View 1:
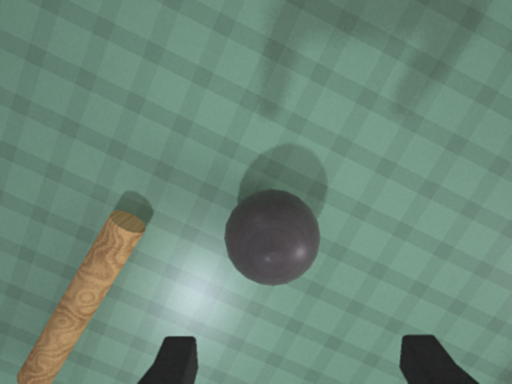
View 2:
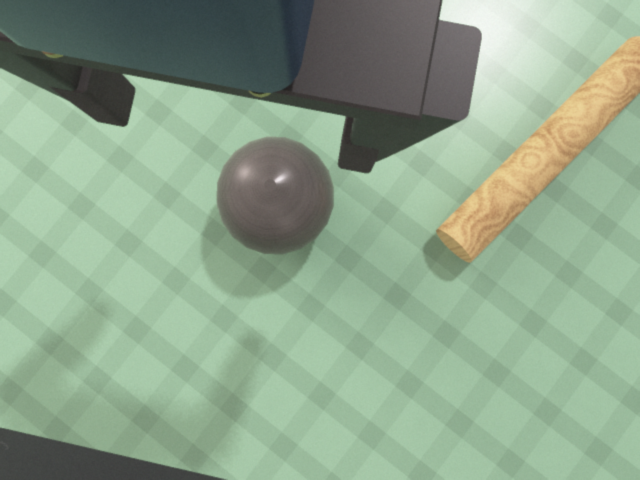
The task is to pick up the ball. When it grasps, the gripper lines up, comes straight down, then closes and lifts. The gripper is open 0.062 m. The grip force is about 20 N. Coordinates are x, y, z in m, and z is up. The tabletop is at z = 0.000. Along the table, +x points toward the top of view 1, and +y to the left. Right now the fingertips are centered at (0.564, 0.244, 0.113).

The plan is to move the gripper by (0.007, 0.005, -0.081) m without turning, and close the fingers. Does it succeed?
Yes

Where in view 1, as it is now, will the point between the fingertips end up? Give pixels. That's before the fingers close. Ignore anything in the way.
(273, 236)

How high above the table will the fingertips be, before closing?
0.032 m
